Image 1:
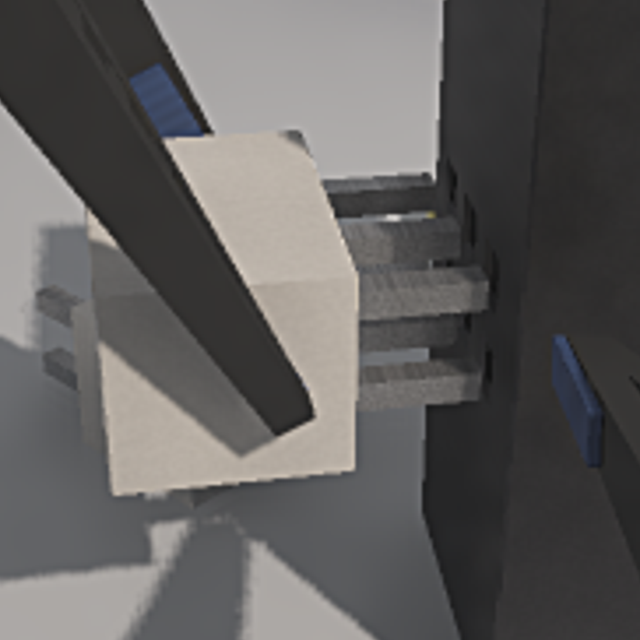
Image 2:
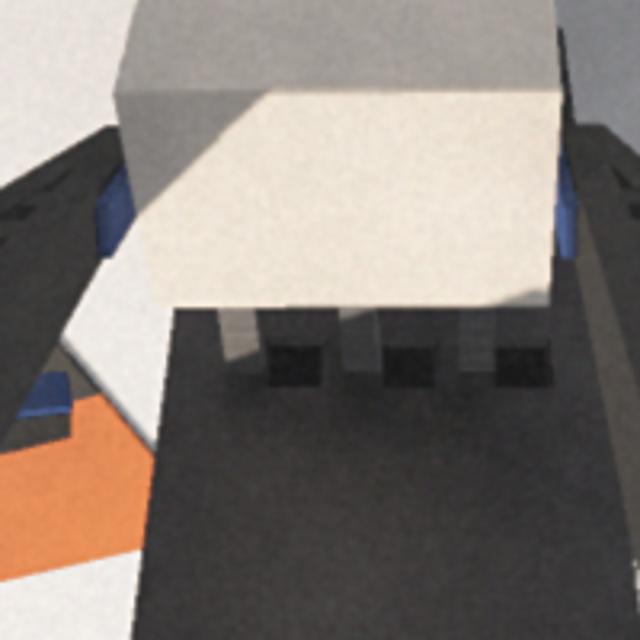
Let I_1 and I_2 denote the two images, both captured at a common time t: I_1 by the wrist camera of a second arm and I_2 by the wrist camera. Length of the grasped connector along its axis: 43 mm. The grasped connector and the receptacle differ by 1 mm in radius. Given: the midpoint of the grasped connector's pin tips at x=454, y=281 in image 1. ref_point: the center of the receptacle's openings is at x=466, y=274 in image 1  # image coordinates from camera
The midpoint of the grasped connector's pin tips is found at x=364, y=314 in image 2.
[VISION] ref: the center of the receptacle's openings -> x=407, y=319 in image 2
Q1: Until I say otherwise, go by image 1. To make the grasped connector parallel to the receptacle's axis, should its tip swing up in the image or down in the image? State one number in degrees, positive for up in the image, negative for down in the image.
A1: -1
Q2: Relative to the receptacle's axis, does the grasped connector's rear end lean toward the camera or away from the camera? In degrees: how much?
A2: toward, 2°
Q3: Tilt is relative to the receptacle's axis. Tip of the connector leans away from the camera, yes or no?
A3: Yes
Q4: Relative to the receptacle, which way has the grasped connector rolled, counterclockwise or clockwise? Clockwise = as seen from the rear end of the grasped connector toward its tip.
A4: clockwise
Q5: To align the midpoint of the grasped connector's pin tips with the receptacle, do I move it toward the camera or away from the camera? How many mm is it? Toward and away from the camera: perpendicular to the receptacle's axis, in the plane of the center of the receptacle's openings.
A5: away, 5.0 mm
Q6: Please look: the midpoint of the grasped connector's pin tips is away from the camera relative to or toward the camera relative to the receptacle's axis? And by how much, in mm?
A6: toward, 5.0 mm
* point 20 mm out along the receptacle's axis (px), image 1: x=305, y=283
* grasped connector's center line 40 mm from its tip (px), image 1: x=116, y=309
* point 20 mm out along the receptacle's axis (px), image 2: x=413, y=189
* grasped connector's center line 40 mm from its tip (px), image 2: x=345, y=20
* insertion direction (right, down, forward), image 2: [-0.05, 0.72, 0.69]
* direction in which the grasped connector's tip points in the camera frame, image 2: [0.00, 0.73, 0.69]
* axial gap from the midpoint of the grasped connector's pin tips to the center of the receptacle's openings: 2.7 mm
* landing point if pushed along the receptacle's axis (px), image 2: x=363, y=330
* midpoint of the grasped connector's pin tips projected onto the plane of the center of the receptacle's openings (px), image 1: x=475, y=280
